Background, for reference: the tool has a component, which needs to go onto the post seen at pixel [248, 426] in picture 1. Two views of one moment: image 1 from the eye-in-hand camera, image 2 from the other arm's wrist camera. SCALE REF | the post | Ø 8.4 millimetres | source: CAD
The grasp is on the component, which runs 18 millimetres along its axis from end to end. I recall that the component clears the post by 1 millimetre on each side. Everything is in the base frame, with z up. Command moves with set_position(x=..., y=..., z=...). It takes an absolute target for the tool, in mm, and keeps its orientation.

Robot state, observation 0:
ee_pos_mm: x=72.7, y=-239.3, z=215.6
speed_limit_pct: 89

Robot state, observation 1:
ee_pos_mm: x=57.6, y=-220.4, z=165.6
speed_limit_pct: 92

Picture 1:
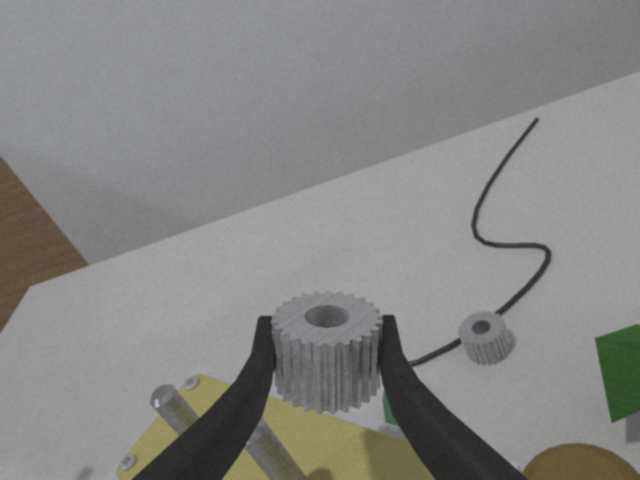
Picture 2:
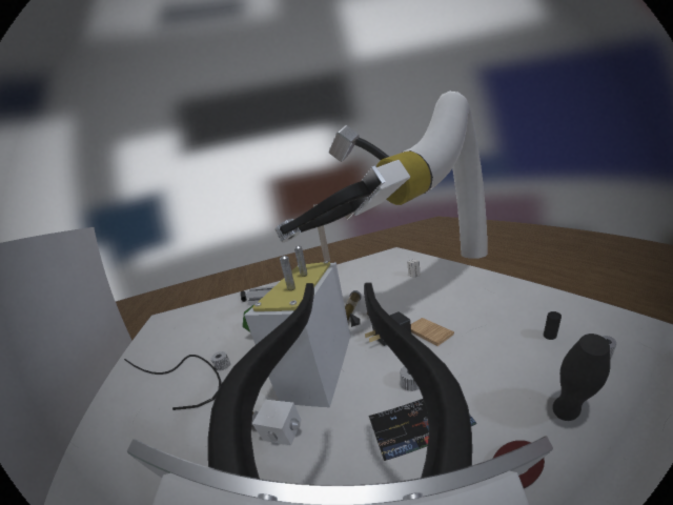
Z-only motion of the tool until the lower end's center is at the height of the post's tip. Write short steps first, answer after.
Now at x=57.6, y=-220.4, z=165.6
Move by x=0.0, y=0.0, z=-8.0
x: 57.6 + 0.0 = 57.6
y: -220.4 + 0.0 = -220.4
z: 165.6 - 8.0 = 157.6
Answer: set_position(x=57.6, y=-220.4, z=157.6)

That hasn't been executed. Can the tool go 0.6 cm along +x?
set_position(x=63.6, y=-220.4, z=165.6)

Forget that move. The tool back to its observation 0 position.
set_position(x=72.7, y=-239.3, z=215.6)
